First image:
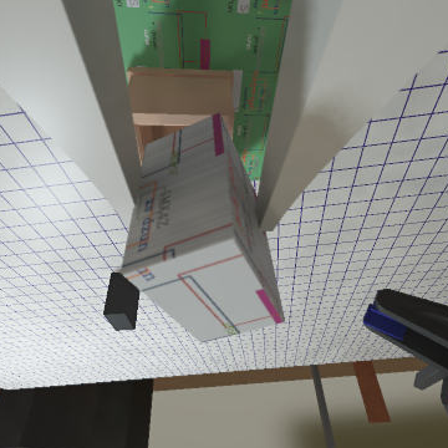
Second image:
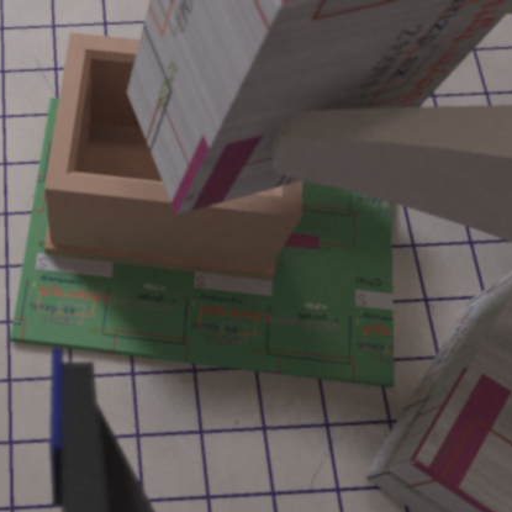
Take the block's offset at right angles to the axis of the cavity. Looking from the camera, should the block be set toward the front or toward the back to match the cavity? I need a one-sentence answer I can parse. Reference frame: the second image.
It should be set toward the back.

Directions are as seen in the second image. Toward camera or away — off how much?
12.1 mm toward the camera.

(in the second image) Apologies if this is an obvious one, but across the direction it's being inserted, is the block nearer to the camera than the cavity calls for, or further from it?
nearer

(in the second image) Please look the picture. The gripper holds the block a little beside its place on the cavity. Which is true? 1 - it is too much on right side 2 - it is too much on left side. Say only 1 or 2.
1

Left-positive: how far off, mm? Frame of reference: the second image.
-19.5 mm

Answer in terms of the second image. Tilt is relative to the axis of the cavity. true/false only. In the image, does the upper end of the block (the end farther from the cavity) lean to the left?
false

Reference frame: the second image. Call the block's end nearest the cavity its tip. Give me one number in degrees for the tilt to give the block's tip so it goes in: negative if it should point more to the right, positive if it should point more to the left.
-6°

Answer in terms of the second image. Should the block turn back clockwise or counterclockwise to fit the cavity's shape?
clockwise

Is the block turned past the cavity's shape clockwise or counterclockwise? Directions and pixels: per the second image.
counterclockwise

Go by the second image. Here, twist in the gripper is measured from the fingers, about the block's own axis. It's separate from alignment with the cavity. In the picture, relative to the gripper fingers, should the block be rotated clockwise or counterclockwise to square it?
It should be rotated clockwise.

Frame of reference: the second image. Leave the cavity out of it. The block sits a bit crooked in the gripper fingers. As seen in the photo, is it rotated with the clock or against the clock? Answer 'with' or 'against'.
against
